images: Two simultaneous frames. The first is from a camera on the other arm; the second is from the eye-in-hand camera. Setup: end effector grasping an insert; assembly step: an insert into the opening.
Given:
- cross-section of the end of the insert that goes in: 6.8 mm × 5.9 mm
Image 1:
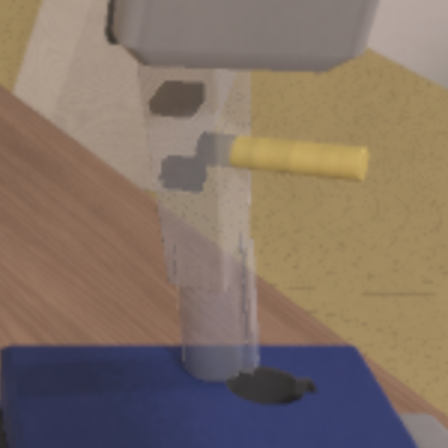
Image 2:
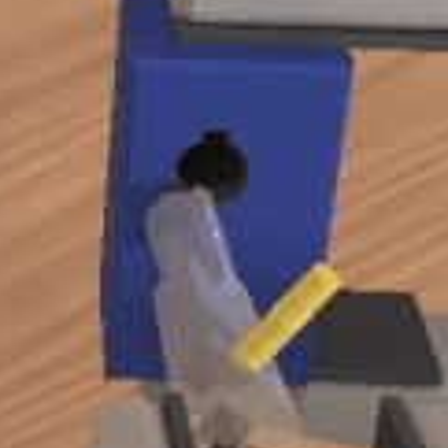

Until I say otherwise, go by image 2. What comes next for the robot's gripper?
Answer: Swing the insert's tail end 5° left and 13° toward the camera, pivoting on its tip. Turn it 32° counterclockwise, as seen from its tail end. Move the insert 3.7 mm right and 3.3 mm toward the camera. Then push it straight in.
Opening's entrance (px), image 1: (265, 385)
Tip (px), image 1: (215, 362)
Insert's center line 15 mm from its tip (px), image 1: (206, 226)
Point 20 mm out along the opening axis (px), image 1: (296, 180)
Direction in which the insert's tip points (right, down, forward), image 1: [0.19, 0.79, 0.59]
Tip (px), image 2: (177, 215)
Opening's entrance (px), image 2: (210, 174)
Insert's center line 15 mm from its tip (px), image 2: (207, 320)
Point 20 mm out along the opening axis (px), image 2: (229, 277)
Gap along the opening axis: 0.8 mm
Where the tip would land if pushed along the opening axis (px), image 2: (176, 211)
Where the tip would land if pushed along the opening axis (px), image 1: (214, 369)

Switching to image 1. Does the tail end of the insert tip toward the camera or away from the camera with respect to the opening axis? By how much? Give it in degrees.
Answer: 10° toward

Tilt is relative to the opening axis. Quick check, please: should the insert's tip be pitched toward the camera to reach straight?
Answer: Yes

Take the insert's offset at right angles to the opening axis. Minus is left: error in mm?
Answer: -4.7 mm

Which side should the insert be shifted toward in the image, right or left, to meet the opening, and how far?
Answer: Right, 4.7 mm
